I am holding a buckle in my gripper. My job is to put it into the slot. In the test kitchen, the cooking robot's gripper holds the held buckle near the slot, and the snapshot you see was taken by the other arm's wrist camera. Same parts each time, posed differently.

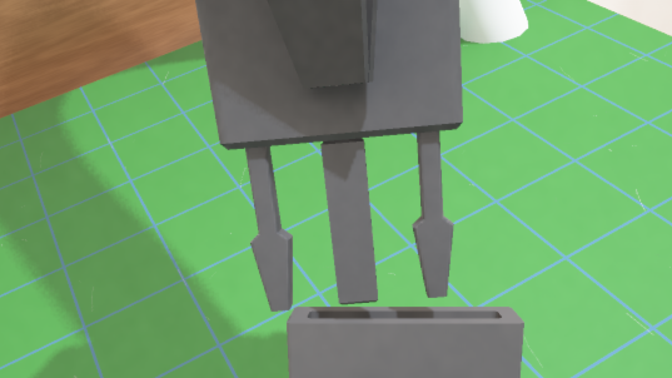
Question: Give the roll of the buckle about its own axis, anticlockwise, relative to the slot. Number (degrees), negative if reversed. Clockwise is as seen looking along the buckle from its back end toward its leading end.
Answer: +1
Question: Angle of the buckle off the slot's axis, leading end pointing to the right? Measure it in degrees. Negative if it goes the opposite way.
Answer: +5
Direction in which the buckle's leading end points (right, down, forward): [0.08, 0.93, 0.36]

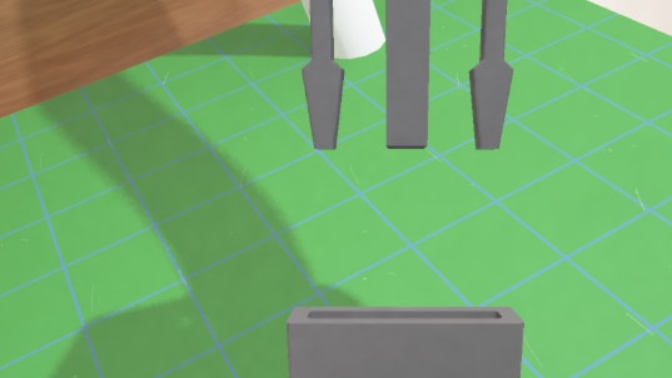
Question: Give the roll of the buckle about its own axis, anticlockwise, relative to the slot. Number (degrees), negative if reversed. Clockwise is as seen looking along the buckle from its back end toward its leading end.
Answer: 0
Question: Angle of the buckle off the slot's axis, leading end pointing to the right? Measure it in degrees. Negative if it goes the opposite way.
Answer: 0
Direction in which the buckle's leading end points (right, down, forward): [0.00, 0.96, 0.29]

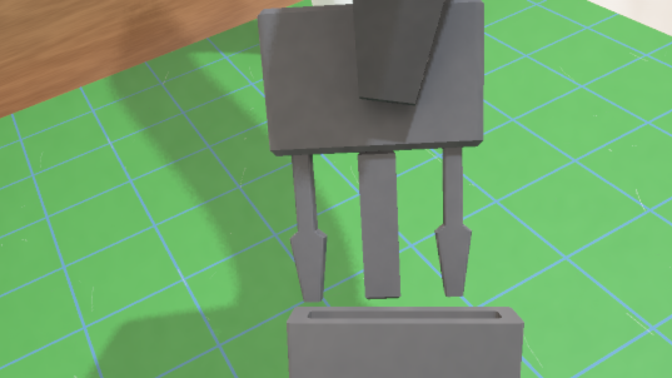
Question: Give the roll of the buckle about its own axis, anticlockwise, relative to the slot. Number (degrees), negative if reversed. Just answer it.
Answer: -2
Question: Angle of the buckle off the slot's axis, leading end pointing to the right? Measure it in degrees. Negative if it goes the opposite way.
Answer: +3
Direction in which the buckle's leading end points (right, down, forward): [0.05, 0.96, 0.29]

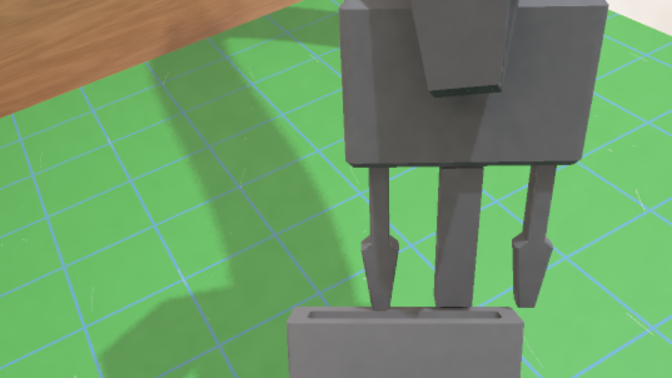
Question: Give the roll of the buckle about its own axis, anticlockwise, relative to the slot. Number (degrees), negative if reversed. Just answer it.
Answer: 0
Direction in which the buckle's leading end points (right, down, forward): [0.01, 0.83, 0.56]

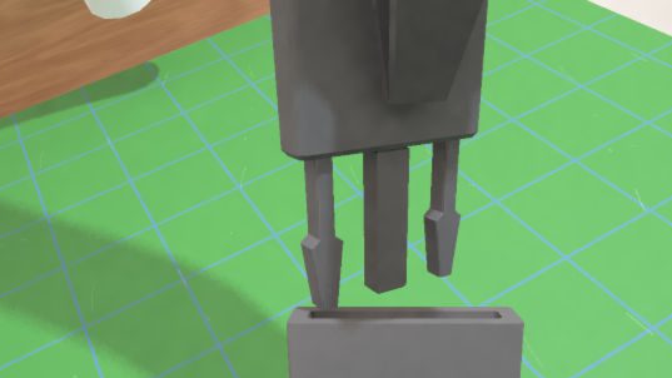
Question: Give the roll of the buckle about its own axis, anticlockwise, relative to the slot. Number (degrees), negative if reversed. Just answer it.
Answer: +34
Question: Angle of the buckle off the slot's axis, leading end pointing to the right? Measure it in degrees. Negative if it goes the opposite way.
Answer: 0
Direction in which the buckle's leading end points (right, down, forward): [0.00, 0.87, 0.49]
